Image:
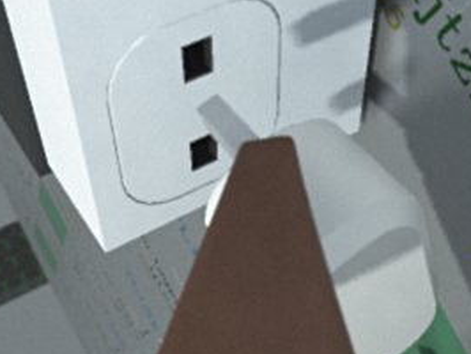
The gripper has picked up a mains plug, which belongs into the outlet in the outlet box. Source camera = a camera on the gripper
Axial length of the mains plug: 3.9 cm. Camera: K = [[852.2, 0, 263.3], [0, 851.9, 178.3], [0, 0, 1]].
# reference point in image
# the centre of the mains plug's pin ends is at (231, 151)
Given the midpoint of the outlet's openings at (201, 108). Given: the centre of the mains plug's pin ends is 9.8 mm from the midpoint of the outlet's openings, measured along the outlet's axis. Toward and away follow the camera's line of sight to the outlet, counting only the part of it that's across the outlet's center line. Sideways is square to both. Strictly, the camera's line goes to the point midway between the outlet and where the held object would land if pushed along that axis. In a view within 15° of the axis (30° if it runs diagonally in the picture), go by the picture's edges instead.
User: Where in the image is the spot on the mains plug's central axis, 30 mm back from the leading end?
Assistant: (337, 268)

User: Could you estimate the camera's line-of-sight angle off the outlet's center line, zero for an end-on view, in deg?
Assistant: 51°

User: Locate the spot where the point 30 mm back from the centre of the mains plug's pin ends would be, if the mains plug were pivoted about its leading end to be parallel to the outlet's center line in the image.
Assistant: (336, 276)

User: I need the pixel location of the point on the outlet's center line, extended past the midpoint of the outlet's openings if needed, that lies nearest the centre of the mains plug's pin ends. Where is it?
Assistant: (230, 143)

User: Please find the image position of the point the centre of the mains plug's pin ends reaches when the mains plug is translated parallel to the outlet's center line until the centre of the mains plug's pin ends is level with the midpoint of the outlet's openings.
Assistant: (202, 116)

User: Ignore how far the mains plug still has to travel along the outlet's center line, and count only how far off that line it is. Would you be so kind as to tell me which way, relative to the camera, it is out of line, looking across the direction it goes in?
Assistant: Away from the camera

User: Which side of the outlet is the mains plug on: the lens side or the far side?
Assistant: the far side

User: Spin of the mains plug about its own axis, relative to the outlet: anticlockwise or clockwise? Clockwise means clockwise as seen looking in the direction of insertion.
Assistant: Anticlockwise

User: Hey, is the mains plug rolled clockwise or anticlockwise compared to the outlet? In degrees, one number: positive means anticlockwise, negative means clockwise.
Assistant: 16

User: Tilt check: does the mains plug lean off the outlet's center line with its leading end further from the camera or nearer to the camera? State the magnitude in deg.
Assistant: Further, 3°

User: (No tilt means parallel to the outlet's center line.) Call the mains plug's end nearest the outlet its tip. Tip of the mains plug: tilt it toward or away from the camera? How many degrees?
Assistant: Toward, 3°
